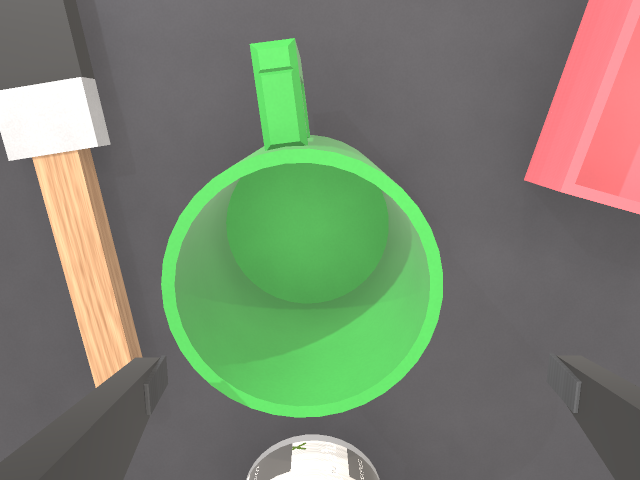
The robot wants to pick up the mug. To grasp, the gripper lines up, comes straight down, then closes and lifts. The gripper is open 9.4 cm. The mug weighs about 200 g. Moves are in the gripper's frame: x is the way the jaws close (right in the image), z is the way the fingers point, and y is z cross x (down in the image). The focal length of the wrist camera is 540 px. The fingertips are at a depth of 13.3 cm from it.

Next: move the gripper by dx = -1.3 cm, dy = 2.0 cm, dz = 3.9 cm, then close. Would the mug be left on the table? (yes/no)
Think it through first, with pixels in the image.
Open fingertips: (165, 370) and (453, 369)
Their height above the table: 6.2 cm
Way in: clear.
The fingers overlap it by 2.6 cm from their tips.
They meet a corner or a slope.
That's too steep for friction to hold.
Answer: yes

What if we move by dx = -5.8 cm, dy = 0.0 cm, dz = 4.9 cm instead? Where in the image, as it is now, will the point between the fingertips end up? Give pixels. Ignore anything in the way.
(174, 302)
